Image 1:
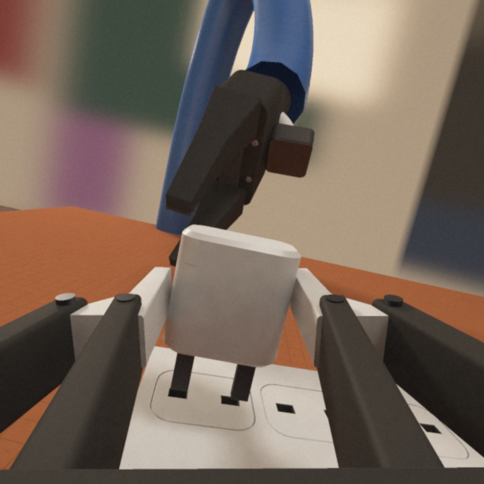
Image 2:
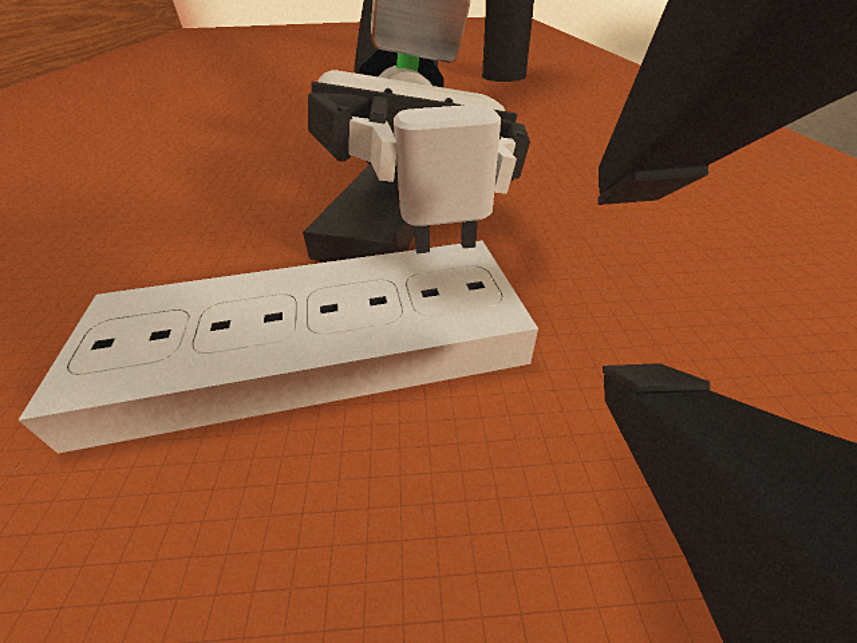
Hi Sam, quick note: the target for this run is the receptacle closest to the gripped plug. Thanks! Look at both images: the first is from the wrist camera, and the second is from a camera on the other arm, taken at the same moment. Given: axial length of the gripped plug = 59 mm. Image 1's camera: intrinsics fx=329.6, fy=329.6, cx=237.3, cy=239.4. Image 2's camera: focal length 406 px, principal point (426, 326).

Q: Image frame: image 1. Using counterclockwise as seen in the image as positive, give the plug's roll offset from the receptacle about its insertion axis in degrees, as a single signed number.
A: -3

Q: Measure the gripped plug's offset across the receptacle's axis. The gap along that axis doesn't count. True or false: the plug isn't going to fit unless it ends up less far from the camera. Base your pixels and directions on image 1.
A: False

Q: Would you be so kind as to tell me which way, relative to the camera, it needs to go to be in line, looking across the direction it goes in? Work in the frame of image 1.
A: Away from the camera
